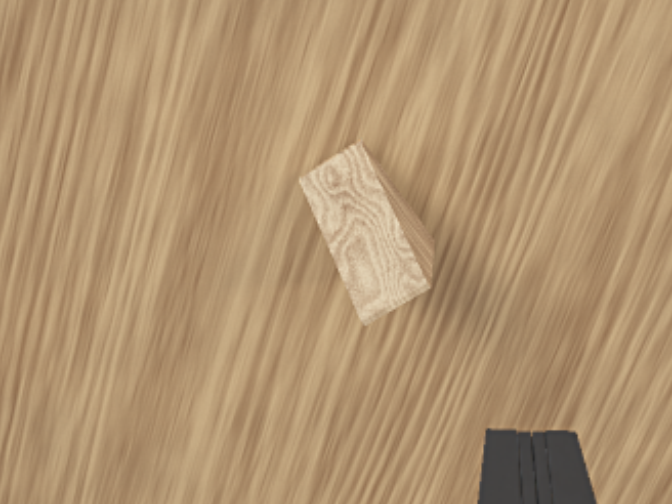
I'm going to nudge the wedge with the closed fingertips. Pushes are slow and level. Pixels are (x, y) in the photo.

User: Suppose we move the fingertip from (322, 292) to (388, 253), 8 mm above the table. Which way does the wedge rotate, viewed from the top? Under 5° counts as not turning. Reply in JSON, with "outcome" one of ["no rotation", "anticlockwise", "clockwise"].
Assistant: {"outcome": "anticlockwise"}
